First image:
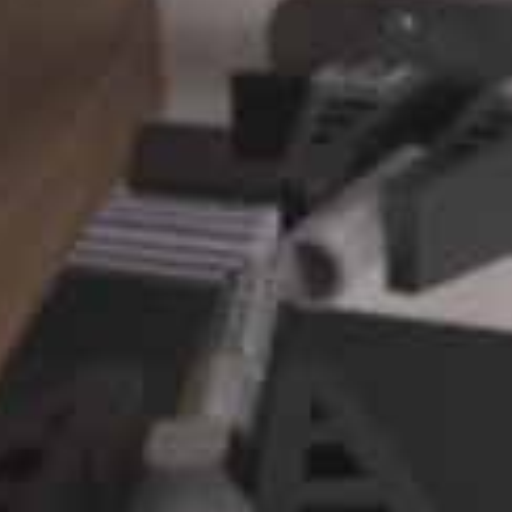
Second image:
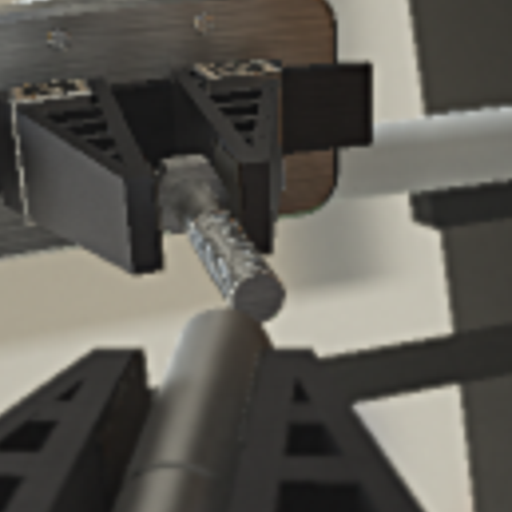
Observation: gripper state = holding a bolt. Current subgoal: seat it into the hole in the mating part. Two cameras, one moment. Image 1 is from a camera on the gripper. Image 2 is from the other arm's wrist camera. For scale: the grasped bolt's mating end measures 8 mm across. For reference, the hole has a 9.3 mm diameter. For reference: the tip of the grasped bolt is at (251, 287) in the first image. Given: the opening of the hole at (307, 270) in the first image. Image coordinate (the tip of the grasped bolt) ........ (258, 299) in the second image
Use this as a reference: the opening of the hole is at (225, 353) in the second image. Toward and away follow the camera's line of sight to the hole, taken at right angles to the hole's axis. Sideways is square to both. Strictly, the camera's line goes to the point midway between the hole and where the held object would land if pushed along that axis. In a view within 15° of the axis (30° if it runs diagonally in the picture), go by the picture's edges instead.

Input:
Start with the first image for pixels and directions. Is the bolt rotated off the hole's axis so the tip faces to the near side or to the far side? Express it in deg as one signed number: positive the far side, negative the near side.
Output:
16
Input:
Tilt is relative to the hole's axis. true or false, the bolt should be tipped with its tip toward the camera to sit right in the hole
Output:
true
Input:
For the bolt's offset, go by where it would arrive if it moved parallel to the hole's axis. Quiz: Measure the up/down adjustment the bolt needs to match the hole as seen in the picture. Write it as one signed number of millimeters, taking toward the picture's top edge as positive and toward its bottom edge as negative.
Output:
-3.3 mm
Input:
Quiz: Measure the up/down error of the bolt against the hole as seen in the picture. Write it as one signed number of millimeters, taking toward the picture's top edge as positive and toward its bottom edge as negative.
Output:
+3.3 mm
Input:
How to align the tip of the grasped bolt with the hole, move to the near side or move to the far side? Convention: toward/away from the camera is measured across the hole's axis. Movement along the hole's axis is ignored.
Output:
near side
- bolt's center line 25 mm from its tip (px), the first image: (227, 374)
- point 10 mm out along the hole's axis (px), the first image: (277, 297)
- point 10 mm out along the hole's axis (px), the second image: (235, 317)
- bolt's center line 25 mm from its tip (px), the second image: (216, 237)
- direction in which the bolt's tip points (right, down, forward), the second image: [0.36, 0.43, -0.83]
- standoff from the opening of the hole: 11.9 mm
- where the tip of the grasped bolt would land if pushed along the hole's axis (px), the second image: (248, 339)
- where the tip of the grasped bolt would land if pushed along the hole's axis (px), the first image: (288, 256)
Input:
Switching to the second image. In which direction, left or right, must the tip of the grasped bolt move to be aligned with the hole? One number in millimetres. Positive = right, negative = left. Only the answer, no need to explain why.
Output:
-2.3
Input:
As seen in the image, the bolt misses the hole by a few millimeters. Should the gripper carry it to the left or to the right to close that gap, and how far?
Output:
To the left, 2.3 mm
